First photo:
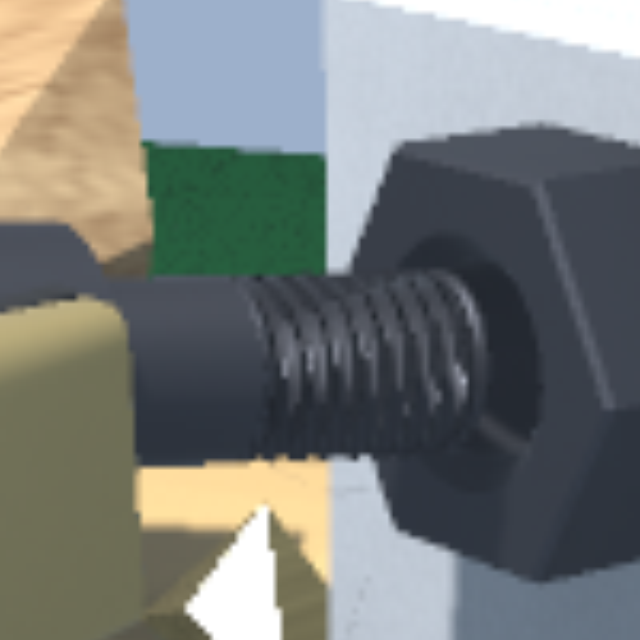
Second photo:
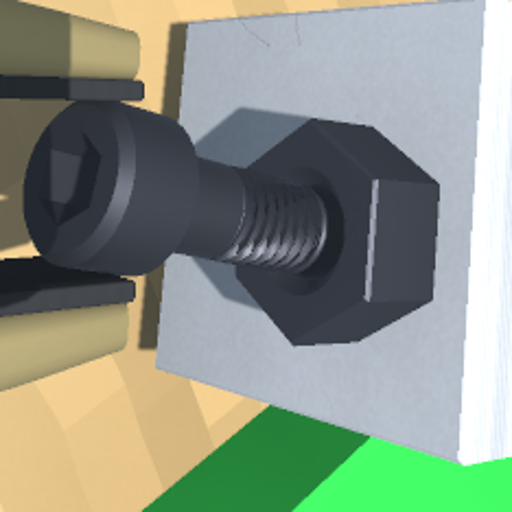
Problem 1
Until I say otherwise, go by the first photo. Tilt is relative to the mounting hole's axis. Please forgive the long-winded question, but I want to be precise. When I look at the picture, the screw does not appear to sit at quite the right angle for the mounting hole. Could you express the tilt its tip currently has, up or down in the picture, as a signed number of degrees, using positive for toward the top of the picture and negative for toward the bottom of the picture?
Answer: -7°
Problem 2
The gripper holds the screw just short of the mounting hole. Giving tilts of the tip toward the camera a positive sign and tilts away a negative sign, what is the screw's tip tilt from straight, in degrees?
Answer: +6°
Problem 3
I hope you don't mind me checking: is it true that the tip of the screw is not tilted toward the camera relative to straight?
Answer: No
